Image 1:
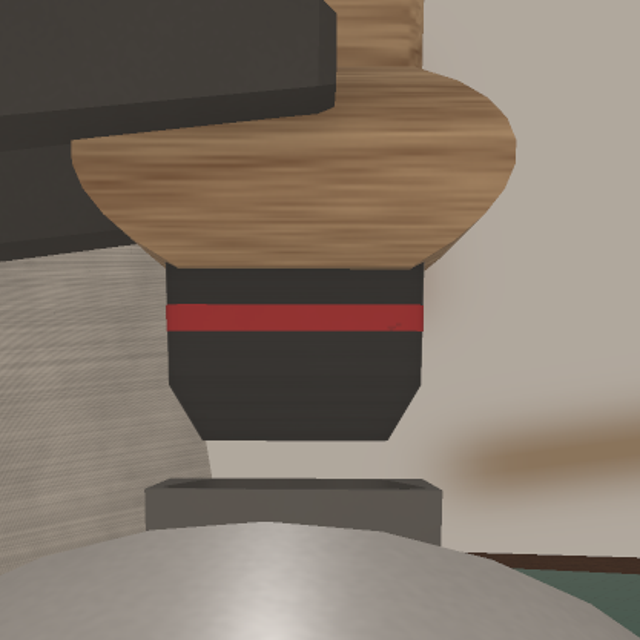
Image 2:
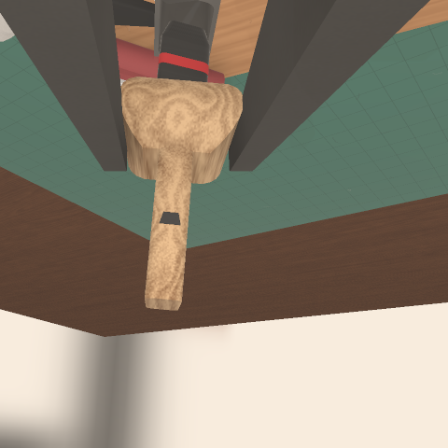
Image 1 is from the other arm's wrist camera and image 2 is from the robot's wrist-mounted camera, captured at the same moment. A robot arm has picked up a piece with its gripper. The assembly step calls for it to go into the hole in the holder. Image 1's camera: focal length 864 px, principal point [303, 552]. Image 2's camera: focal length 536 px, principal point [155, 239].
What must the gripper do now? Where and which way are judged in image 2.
It's lined up and straight, so push it straight in.
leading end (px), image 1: [295, 438]
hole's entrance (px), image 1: [295, 483]
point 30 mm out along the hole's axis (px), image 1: [295, 248]
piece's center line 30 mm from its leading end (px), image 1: [295, 199]
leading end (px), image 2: [185, 44]
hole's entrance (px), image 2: [184, 27]
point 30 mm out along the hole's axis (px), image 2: [179, 113]
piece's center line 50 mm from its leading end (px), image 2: [172, 191]
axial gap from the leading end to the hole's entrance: 6 mm
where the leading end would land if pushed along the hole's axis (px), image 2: [186, 27]
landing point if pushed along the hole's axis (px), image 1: [295, 483]
